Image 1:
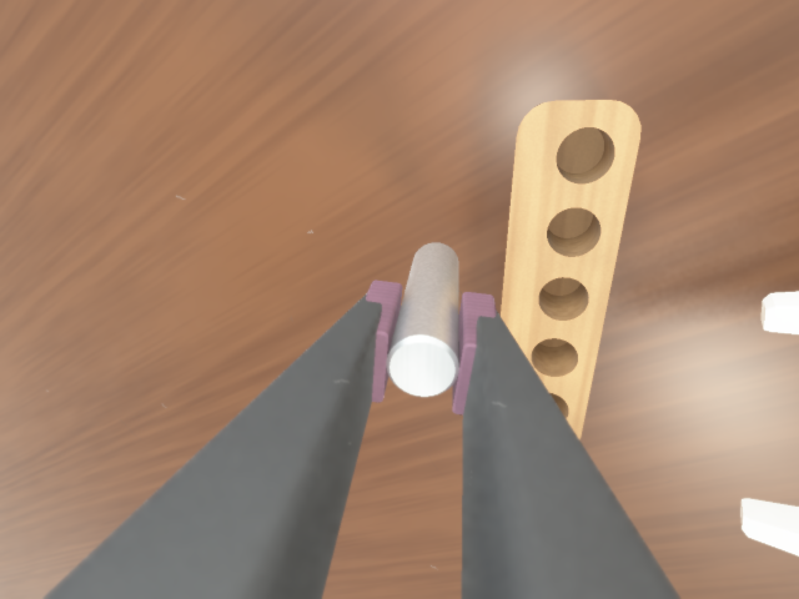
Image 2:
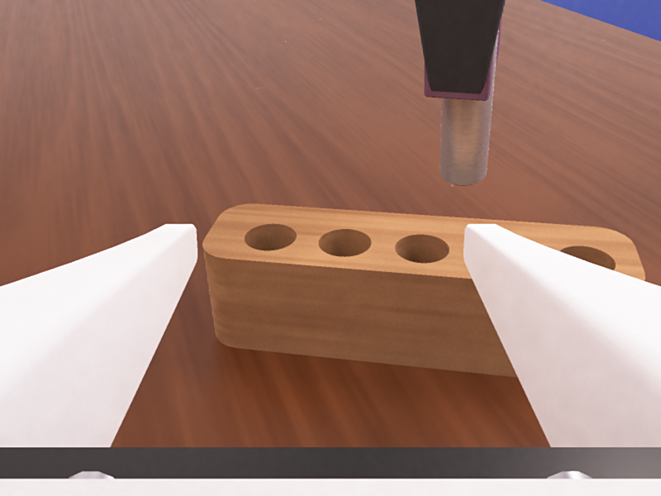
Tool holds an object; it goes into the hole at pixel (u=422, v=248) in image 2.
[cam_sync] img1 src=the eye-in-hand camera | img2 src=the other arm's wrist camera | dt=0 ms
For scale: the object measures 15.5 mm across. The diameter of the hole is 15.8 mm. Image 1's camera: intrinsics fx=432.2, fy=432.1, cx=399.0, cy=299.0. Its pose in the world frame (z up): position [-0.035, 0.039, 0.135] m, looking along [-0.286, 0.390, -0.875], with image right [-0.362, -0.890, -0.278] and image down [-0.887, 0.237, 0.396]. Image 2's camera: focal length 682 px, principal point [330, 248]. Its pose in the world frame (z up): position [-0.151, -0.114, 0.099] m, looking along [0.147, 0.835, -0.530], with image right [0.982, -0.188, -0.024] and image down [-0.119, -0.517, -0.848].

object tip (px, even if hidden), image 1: [435, 263]
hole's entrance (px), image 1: [563, 299]
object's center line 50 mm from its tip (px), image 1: [426, 339]
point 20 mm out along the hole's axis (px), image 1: [566, 326]
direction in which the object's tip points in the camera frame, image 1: [0.12, -0.43, 0.89]
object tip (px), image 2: [462, 173]
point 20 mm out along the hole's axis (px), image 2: [425, 186]
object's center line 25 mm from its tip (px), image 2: [466, 107]
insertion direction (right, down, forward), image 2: [0.02, 0.85, 0.53]
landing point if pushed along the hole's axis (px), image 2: [461, 184]
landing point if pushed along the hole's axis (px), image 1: [438, 259]
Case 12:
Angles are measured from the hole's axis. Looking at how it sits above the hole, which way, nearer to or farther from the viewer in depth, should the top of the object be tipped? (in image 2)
Away from the viewer
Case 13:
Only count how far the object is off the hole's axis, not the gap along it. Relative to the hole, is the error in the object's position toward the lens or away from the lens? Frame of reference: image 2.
Away from the lens
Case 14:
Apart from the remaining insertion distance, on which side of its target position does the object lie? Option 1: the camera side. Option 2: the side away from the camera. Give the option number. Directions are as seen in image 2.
2
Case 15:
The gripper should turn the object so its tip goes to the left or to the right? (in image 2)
So the tip goes to the left.
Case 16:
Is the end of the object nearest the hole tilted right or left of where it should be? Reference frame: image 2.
right
